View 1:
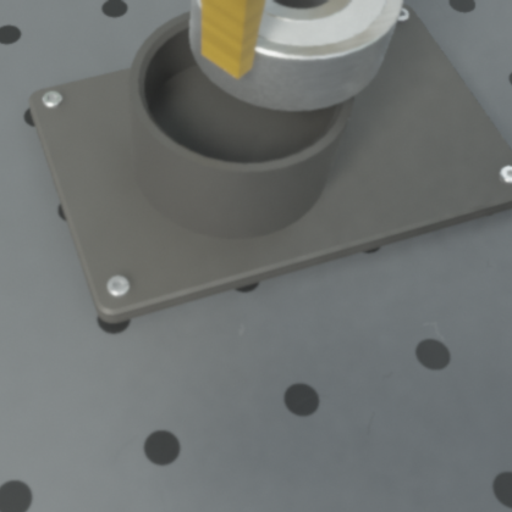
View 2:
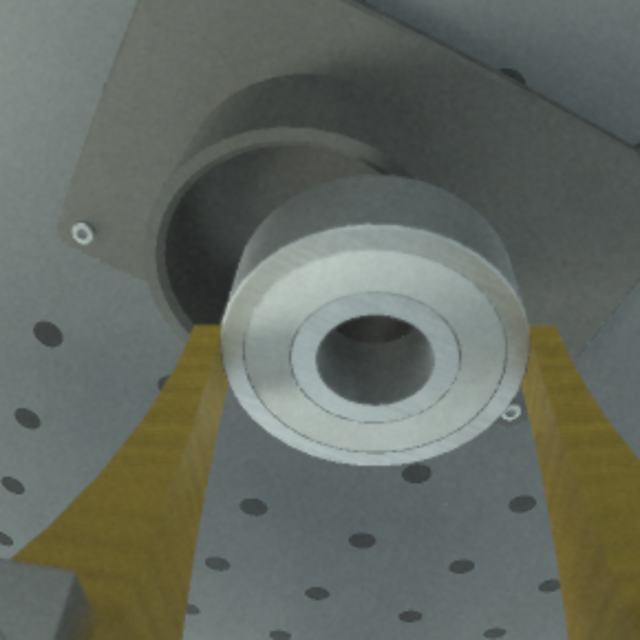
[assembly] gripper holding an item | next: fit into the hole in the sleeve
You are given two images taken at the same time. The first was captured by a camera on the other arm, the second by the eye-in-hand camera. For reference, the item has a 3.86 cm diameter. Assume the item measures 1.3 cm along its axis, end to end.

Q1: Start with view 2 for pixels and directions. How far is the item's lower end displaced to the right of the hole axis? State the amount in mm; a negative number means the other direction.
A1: 11.4
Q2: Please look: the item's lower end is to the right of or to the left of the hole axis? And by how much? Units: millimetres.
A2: Right, 11.4 mm
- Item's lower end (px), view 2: (375, 301)
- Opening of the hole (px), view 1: (241, 81)
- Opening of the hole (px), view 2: (295, 274)
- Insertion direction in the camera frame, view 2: [0.00, -0.43, 0.90]
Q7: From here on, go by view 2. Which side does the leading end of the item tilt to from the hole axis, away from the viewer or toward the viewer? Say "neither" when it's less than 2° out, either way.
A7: neither
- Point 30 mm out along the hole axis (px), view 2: (271, 420)
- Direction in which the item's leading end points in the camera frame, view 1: [0.00, 0.46, 0.89]
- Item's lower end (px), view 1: (286, 37)
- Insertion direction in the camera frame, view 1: [0.00, 0.46, 0.89]
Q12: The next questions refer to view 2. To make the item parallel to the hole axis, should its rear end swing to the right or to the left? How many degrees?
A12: 0°
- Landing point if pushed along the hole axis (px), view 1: (282, 55)
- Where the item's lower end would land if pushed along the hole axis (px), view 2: (375, 282)
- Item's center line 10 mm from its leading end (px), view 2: (375, 346)
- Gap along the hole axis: 4.9 mm
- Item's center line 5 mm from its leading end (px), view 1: (290, 16)
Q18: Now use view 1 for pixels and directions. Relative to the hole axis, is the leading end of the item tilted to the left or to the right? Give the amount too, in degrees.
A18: 0°
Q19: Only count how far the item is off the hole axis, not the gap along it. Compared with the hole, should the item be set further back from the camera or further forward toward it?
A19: Further forward
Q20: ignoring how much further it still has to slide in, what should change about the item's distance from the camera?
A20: make it closer
